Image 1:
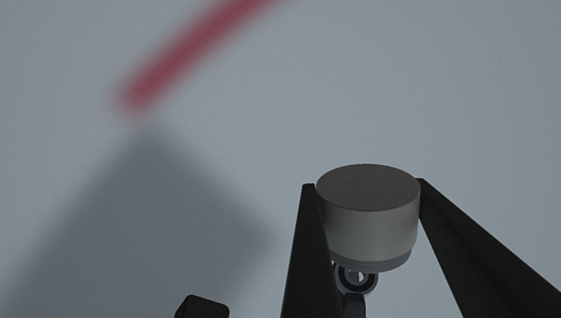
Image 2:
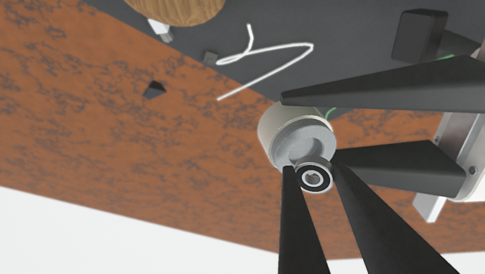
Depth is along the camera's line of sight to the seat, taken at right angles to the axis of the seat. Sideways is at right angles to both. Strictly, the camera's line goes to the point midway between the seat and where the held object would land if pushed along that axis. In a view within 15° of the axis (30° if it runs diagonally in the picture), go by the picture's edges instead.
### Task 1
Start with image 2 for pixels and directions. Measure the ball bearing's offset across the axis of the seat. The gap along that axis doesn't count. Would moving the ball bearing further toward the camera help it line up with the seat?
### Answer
No

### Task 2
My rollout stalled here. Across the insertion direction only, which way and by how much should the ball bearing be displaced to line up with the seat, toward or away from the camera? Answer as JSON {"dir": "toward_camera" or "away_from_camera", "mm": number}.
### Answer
{"dir": "away_from_camera", "mm": 4.5}

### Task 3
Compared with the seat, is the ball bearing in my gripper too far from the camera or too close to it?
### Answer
It's too close to the camera.

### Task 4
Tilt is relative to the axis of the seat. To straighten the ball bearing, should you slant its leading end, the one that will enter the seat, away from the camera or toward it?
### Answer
toward

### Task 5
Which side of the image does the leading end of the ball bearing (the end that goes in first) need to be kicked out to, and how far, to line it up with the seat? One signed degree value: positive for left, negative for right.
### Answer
26°

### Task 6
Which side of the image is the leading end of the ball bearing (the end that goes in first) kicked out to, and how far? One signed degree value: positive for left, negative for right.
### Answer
-26°

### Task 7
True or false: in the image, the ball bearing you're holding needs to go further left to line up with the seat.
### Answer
False

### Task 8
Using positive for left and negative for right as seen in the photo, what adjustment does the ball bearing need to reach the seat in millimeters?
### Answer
-1.5 mm
